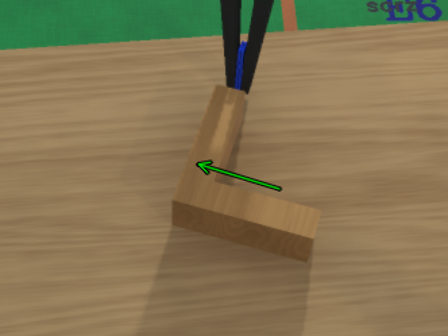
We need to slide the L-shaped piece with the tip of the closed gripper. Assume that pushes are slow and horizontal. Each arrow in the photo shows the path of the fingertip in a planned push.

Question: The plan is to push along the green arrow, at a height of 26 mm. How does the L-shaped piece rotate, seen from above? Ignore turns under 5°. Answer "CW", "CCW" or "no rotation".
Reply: no rotation
